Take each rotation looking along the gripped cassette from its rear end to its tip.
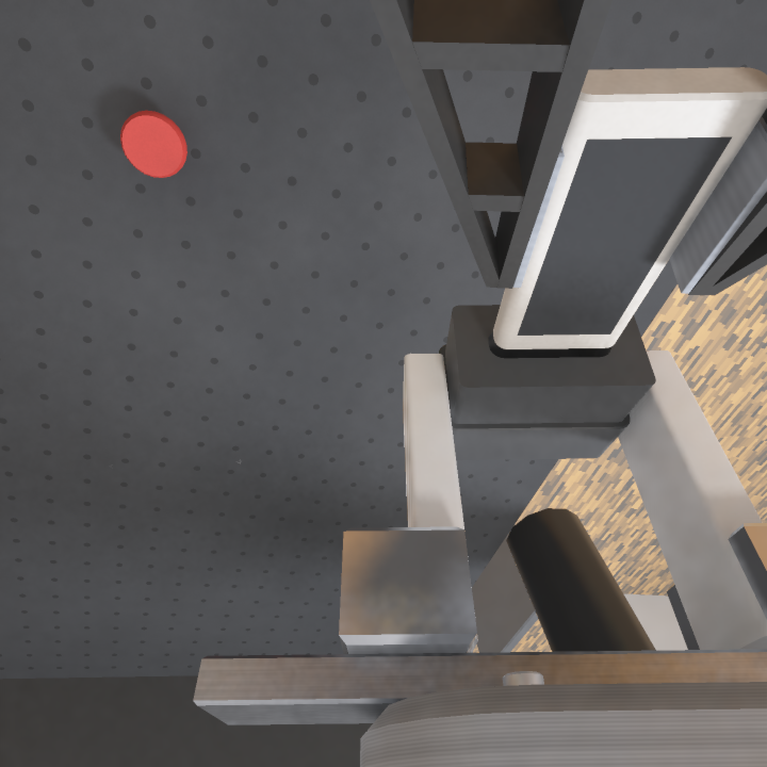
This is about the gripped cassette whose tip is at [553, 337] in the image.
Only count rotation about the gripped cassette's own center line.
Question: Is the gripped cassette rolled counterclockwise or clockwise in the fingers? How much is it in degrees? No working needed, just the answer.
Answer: Counterclockwise, 4°

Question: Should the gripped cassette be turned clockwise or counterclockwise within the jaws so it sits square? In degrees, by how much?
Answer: Clockwise, 4°
